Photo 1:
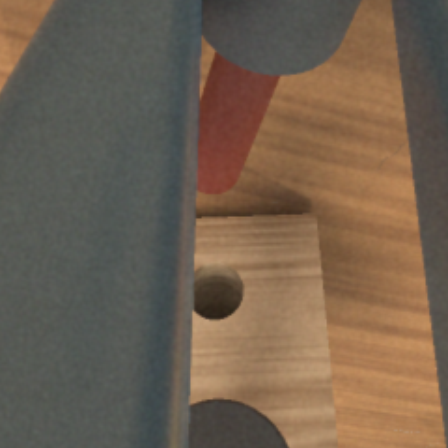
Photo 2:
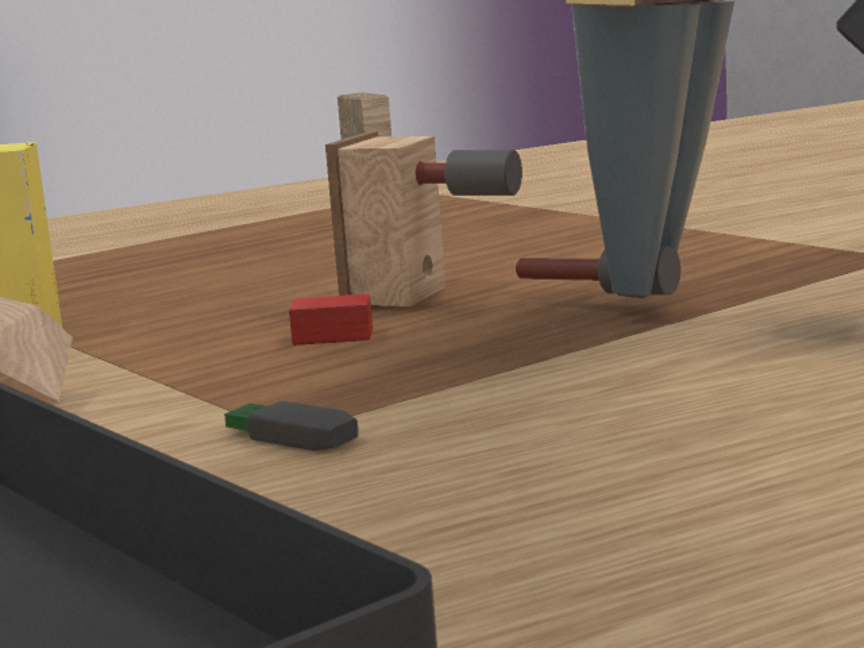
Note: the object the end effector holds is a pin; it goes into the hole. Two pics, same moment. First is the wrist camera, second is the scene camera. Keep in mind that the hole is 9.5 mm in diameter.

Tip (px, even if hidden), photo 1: (210, 167)
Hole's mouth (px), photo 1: (215, 290)
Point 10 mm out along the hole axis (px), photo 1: (214, 264)
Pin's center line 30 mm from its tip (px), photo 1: (251, 52)
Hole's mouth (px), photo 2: (427, 266)
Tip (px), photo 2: (520, 268)
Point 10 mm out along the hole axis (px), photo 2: (449, 266)
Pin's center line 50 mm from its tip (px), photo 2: (632, 270)
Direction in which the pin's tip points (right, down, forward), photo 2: [-0.81, -0.04, 0.58]
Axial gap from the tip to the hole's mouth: 41.0 mm
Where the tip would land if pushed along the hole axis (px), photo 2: (427, 266)
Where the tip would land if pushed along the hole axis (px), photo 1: (214, 290)
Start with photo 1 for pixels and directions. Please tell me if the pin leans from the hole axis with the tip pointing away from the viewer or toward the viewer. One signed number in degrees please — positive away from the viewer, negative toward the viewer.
3
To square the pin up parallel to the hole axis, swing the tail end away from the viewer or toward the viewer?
Away
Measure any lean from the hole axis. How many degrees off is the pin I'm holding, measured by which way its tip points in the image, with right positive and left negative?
-10°
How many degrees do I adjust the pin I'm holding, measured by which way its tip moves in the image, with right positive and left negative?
10°
